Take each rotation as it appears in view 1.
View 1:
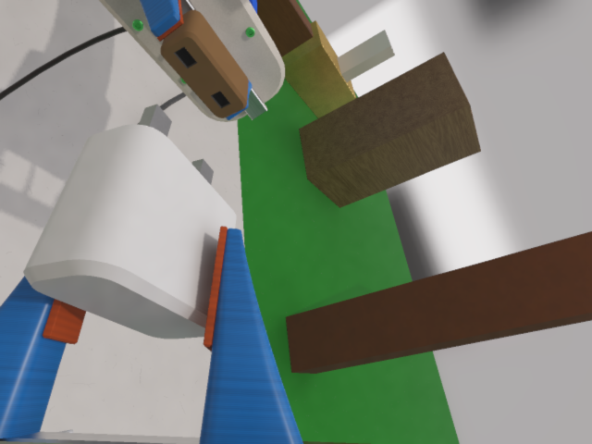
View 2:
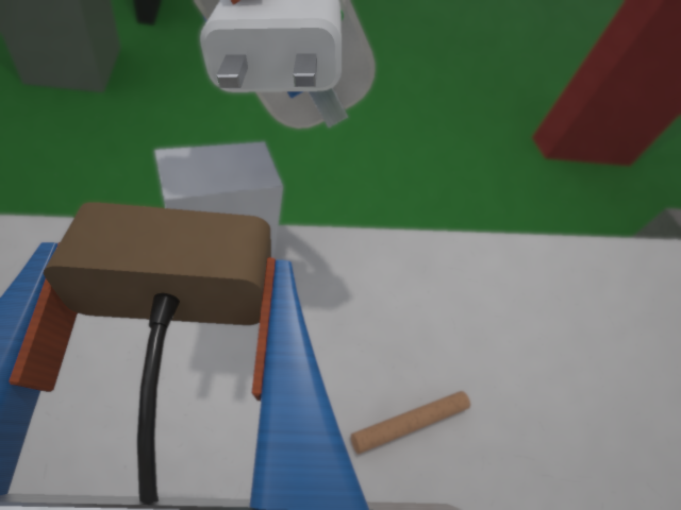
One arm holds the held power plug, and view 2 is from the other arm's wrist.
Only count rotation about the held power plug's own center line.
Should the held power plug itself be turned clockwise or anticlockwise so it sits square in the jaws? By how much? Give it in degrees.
clockwise, 26°
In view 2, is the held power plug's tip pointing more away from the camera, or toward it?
toward
